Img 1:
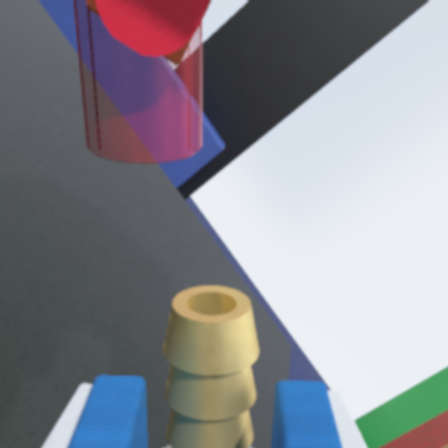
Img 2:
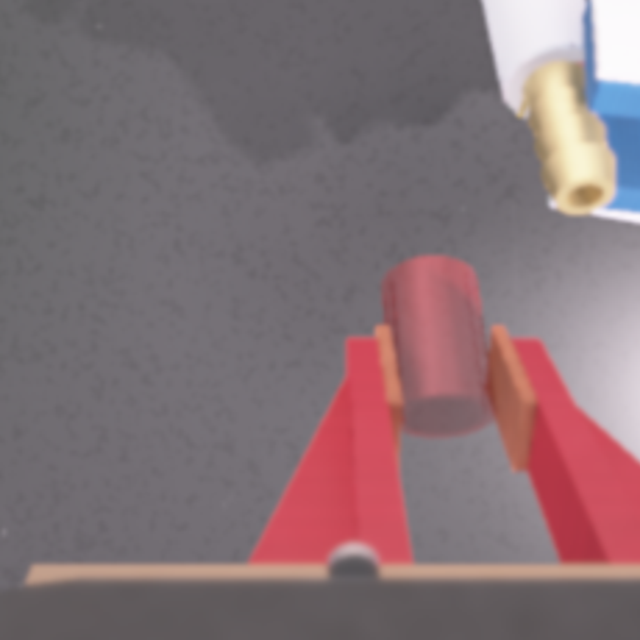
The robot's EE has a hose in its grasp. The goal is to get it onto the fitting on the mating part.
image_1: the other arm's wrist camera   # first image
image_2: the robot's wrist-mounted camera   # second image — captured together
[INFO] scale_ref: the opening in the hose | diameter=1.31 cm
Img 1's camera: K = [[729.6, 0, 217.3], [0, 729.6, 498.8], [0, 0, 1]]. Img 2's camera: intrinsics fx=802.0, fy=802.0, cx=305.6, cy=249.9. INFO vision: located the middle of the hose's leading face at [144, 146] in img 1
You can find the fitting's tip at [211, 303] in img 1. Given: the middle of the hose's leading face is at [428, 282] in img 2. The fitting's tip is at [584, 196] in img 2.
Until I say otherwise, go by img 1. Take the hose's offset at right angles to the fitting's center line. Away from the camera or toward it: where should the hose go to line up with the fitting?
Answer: Toward it
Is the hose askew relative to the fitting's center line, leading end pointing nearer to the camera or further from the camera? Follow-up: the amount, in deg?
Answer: 0°
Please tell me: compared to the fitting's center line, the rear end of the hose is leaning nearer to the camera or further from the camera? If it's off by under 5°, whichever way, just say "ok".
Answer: ok
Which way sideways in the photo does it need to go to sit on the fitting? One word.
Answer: right
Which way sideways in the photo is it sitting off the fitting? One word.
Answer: left
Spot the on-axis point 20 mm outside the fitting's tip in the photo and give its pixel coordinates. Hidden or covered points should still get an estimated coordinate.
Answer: [214, 132]
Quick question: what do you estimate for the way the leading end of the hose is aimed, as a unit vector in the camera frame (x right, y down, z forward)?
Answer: [-0.02, 0.74, 0.67]
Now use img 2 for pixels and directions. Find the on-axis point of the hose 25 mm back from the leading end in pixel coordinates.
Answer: [443, 414]
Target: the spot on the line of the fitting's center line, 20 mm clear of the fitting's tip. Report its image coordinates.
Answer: [611, 293]
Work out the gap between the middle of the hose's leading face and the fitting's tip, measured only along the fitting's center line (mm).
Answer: 10.6 mm
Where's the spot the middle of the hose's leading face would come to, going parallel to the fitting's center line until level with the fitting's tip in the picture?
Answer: [423, 234]
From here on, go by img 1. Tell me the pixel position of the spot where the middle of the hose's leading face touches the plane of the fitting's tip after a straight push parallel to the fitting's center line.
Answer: [147, 219]
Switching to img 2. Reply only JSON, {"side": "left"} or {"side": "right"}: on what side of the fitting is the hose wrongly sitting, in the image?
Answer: {"side": "left"}
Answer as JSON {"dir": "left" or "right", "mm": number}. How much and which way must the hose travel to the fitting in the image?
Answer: {"dir": "right", "mm": 28.6}
